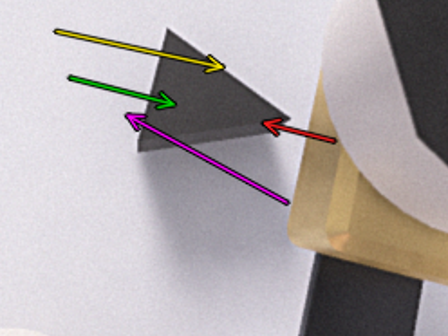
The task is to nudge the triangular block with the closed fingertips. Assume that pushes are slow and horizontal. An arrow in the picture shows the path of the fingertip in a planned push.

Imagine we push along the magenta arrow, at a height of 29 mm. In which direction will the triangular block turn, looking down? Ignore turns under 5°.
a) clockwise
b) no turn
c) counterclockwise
a
